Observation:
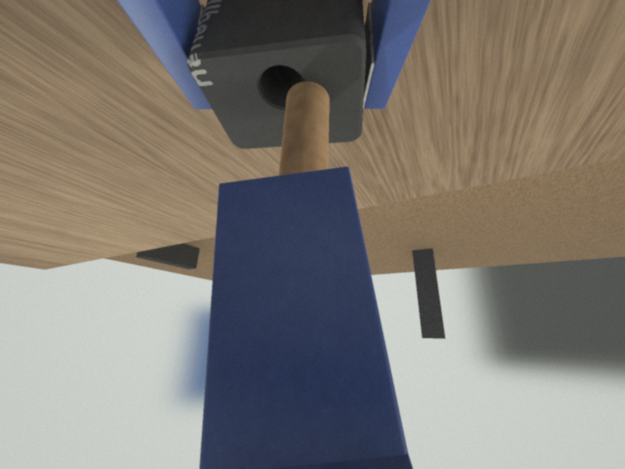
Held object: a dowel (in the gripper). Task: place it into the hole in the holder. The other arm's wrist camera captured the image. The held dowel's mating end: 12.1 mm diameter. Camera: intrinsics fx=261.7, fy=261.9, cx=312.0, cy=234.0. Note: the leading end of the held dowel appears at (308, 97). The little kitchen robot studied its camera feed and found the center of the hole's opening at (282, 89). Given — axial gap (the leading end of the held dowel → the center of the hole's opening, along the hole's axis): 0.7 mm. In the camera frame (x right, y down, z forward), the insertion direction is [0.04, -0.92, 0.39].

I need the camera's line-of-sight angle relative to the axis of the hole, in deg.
39°

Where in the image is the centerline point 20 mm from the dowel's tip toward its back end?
(304, 153)

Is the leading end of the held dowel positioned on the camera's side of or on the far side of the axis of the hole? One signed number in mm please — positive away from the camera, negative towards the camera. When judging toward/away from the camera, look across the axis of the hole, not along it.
1

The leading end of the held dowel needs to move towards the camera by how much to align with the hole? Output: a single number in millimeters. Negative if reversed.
1

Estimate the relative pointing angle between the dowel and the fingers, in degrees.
8°

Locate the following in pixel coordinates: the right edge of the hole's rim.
(305, 92)

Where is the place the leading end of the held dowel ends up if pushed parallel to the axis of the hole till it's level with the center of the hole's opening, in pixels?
(308, 95)

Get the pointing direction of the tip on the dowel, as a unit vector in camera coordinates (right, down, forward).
[0.04, -0.93, 0.38]

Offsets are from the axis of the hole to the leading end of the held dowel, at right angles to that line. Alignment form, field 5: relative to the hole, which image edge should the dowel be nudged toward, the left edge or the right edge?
Left edge
